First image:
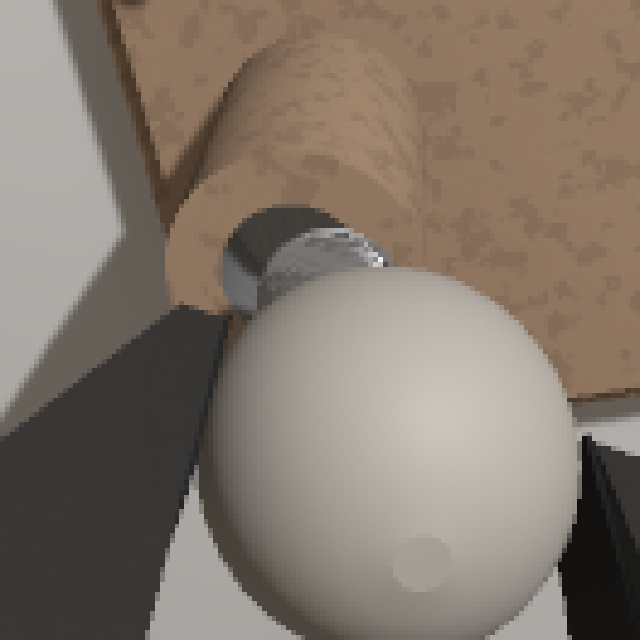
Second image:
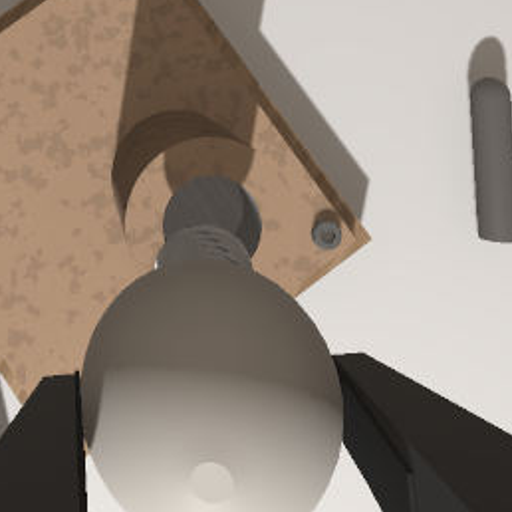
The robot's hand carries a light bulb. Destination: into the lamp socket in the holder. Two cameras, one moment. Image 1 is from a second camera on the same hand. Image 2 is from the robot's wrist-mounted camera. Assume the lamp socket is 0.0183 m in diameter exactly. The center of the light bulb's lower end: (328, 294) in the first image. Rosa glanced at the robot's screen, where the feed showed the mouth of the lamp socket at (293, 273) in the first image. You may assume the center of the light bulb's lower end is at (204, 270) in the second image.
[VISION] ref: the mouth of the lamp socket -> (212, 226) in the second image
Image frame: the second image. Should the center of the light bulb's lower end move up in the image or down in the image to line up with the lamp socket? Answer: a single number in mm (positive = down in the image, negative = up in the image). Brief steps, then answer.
Leading end at (204, 270), lamp socket at (212, 226)
Gap along the axis ≈ 11.4 mm
Pushed straight in, it lands at (194, 252)
Its miss has a component of 26.9 px down in the image
Scale that way ≈ 5.62 px/mm
Offset = 26.9 / 5.62 = 4.8 mm
Final answer: -4.8
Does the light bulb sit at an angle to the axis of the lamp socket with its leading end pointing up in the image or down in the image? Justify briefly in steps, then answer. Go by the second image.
Leading end at (204, 270)
50 mm back along its center line: (210, 462)
If it were straight, that would be at (273, 396)
The difference has a component of 70.0 px down in the image
At about 9.27 px/mm, that's 70.0 / 9.27 = 7.6 mm
Its rear end leans asin(7.6 / 50) = 9° that way, so its leading end points up in the image
Final answer: Up
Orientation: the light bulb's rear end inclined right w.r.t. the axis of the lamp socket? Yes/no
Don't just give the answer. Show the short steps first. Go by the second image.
Leading end at (204, 270)
50 mm back along its center line: (210, 462)
If it were straight, that would be at (273, 396)
The difference has a component of 62.2 px left
At about 8.77 px/mm, that's 62.2 / 8.77 = 7.1 mm
Its rear end leans asin(7.1 / 50) = 8° that way, so its leading end points right
Final answer: No
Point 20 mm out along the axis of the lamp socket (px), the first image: (278, 355)
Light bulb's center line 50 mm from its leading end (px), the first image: (412, 538)
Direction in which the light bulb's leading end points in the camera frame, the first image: [-0.05, -0.22, 0.97]
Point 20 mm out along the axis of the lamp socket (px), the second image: (232, 255)
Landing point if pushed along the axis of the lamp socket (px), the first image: (333, 251)
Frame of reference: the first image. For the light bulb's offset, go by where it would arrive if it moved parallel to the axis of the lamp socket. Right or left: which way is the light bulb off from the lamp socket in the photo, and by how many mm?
Right, 4.4 mm
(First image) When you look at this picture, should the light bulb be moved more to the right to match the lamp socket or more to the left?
left
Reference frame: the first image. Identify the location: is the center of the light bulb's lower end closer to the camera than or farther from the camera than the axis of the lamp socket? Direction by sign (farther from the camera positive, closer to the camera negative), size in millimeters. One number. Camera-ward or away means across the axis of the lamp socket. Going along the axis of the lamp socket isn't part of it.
-3.8
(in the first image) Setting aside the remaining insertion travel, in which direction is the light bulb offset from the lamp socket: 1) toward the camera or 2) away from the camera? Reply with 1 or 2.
1
